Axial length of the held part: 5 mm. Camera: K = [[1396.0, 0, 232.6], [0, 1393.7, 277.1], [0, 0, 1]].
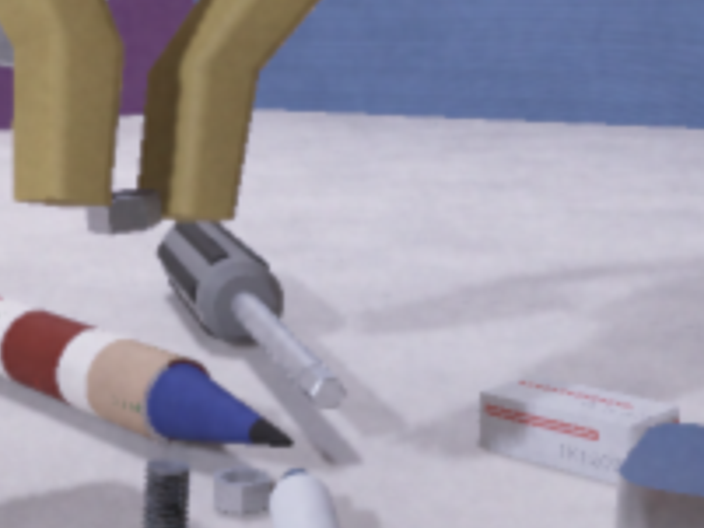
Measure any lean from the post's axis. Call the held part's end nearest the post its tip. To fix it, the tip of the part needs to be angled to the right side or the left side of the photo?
It needs to be angled to the left side.
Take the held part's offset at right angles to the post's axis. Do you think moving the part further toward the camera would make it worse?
No
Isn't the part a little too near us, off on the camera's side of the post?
No
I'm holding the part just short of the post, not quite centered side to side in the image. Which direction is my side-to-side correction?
Rightward.
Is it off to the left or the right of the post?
left
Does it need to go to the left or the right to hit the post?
right
